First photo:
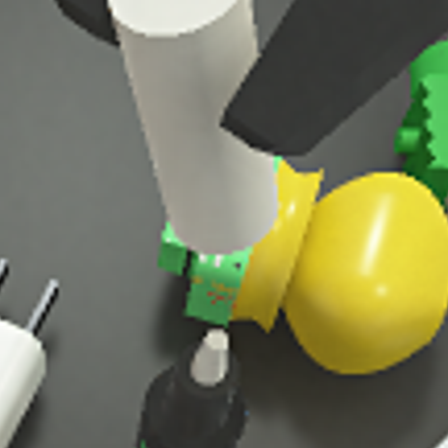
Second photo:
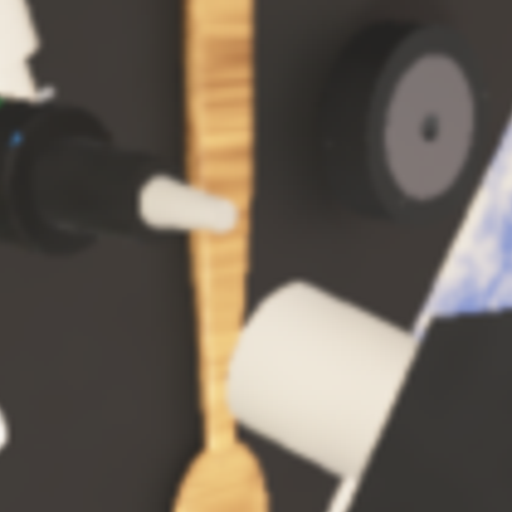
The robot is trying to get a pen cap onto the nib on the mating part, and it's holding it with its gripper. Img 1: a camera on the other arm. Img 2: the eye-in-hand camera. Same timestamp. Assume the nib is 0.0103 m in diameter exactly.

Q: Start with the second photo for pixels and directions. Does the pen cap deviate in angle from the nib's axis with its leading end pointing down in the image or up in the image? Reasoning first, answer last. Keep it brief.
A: Leading end at [272, 352]
10 mm back along its center line: [356, 395]
If it were straight, that would be at [350, 374]
The difference has a component of 20.0 px down in the image
At about 10.68 px/mm, that's 20.0 / 10.68 = 1.9 mm
Its tail end leans asin(1.9 / 10) = 11° that way, so its leading end points up in the image
Final answer: Up
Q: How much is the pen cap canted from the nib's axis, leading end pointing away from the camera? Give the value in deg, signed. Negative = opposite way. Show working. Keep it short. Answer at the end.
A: Leading end at [272, 352]
10 mm back along its center line: [356, 395]
If it were straight, that would be at [350, 374]
The difference has a component of 14.2 px away from the camera
At about 6.66 px/mm, that's 14.2 / 6.66 = 2.1 mm
Its tail end leans asin(2.1 / 10) = 12° that way, so its leading end points toward the camera
Final answer: -12
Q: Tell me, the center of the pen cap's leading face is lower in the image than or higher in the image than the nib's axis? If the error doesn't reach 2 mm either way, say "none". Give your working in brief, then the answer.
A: Leading end at [272, 352], nib at [225, 216]
Gap along the axis ≈ 13.3 mm
Pushed straight on, it lands at [177, 326]
Its miss has a component of 118.8 px down in the image
Scale that way ≈ 9.85 px/mm
Offset = 118.8 / 9.85 = 12.1 mm
Final answer: Lower
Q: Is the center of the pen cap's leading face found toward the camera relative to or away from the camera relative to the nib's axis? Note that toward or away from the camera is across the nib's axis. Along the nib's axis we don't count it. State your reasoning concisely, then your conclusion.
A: The second photo: leading end at [272, 352], nib at [225, 216]
The first photo: leading end at [223, 211], nib at [216, 339]
Let g be the gap along the axis, d the offset away from the second photo's camera, and s the offset downward in the second photo
s ≈ 12.1 mm
In the second photo it looks 6.8 mm out along the axis: 0.71 g + 0.7 d - 0.04 s = 6.8
In the first photo it looks 16.6 mm out along the axis: 0.45 g - 0.5 d + 0.74 s = 16.6
Solving: g = 13.4 mm, d = -3.2 mm
Final answer: Toward
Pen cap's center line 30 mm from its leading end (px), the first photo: [188, 43]
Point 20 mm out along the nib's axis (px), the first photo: [238, 269]
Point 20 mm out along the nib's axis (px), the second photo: [374, 247]
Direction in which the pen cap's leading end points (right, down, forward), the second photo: [-0.83, -0.44, 0.35]
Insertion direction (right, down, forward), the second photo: [-0.78, -0.26, 0.57]
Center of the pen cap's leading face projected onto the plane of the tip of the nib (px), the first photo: [210, 261]
